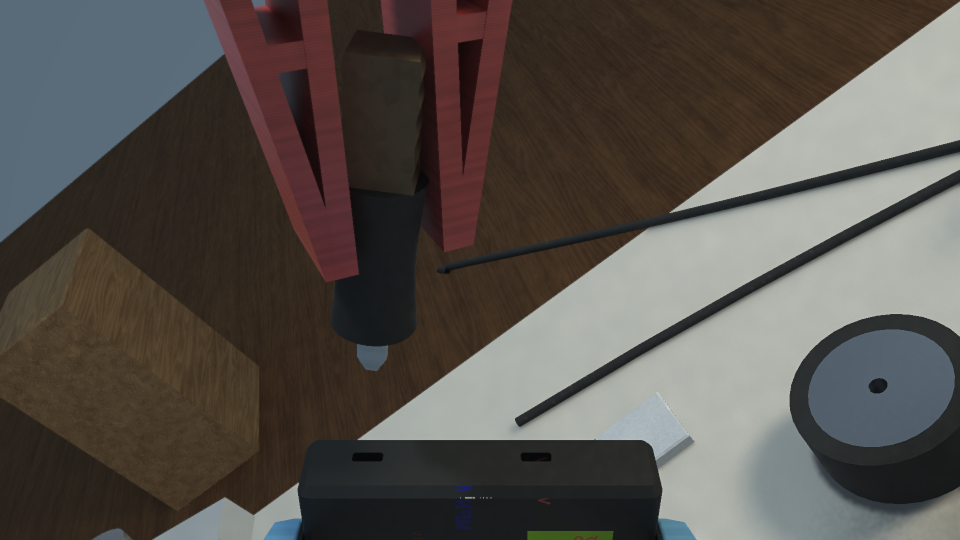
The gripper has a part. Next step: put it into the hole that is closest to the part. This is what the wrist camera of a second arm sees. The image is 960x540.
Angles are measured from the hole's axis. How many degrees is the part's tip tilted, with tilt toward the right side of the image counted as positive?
-5.6°
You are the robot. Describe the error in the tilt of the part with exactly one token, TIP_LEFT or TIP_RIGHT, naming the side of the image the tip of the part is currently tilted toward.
TIP_LEFT
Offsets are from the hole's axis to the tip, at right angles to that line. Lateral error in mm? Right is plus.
1.7 mm
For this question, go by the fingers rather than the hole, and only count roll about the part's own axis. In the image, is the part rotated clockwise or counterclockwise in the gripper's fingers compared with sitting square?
clockwise
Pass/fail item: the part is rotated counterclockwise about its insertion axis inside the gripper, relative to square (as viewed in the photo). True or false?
False
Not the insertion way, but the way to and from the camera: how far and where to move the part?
3.3 mm closer to the camera
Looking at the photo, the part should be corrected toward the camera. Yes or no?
Yes
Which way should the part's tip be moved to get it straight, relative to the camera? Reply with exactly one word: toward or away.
toward
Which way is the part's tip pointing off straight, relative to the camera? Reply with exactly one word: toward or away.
away
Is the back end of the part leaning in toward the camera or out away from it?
toward
